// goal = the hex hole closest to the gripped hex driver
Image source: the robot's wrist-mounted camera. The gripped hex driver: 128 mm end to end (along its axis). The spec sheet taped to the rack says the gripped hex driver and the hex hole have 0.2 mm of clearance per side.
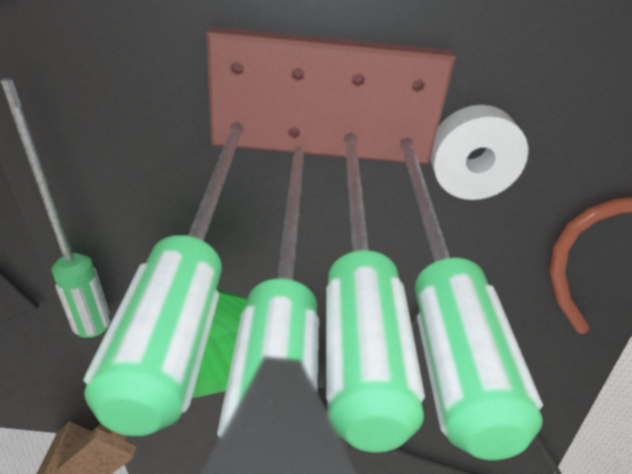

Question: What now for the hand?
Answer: Twist the gripped hex driver 6 degrees anticlockwise, as seen from its rear end. Shift the gripped hex driver 2.7 mm to the left and 6.3 mm nearer to the camera. Then slide it straight in.
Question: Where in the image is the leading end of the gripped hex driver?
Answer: [299, 149]
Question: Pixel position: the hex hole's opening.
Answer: [293, 133]
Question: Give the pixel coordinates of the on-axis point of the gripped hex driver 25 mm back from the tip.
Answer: [295, 181]
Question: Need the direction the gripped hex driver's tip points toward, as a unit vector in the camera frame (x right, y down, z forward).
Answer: [0.02, -0.58, 0.81]
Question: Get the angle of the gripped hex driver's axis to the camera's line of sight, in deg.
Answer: 26
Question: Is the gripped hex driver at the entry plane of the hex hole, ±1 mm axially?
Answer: yes
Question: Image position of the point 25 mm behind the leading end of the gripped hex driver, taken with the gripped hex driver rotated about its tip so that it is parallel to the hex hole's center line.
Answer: [295, 181]
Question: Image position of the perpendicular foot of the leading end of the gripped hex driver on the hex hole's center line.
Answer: [293, 133]
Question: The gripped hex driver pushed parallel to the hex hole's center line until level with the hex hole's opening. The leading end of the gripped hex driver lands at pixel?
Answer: [299, 149]
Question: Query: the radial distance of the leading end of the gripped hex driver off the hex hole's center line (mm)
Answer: 6.9
